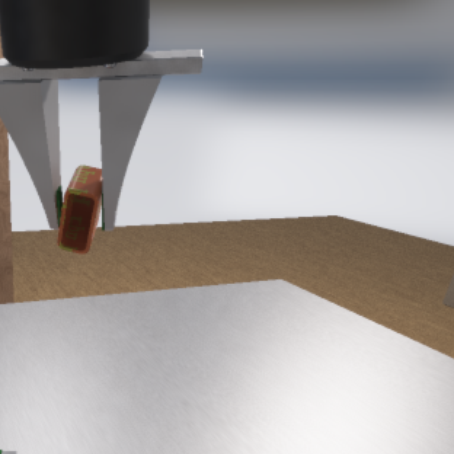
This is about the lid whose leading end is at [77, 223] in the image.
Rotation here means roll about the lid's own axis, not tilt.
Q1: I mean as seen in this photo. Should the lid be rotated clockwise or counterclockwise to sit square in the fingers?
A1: counterclockwise

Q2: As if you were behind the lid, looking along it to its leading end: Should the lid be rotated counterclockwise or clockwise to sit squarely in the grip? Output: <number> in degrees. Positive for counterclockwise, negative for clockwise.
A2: -13
